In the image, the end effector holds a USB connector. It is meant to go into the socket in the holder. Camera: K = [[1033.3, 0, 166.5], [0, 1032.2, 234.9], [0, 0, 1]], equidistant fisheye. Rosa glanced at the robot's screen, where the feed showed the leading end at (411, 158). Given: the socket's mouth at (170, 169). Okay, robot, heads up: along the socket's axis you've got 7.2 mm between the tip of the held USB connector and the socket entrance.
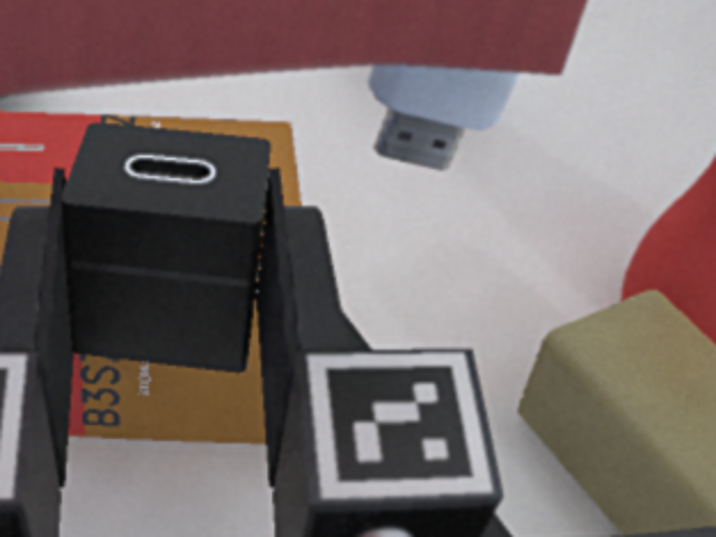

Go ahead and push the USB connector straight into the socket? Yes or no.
No. Swing the USB connector's back end 9 degrees to the left, pivoting on its leading end. Move the USB connector 2.53 cm to the left and 0.33 cm away from the viewer. Then push it straight in.
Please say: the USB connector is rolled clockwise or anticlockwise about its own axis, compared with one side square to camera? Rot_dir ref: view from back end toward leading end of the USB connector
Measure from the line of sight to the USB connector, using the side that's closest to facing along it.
anticlockwise
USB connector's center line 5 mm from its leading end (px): (426, 119)
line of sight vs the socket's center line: 54 degrees
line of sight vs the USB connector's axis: 57 degrees
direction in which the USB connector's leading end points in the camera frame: [-0.17, 0.73, 0.66]
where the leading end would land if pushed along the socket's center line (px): (400, 213)
